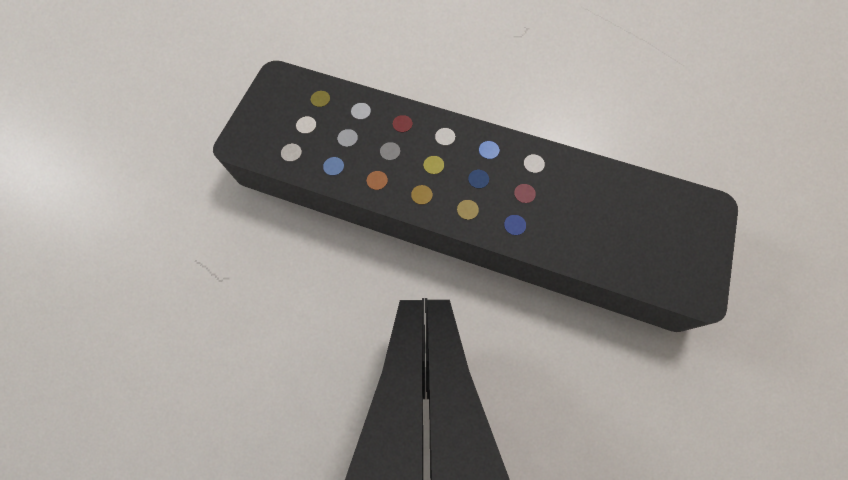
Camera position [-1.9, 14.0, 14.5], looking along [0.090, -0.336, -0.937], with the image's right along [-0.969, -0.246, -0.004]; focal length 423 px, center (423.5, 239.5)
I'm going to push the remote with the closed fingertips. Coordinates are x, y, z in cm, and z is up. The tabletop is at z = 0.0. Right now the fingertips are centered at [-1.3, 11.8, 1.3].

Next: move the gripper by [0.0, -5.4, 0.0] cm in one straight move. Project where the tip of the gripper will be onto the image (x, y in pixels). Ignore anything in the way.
[461, 169]

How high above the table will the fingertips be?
1.3 cm

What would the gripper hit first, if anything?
The remote

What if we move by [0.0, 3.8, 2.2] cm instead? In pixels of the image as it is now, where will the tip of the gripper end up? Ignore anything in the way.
[384, 459]

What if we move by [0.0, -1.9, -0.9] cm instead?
[438, 268]

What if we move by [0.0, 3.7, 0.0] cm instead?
[392, 444]

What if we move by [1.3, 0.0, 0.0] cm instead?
[385, 307]
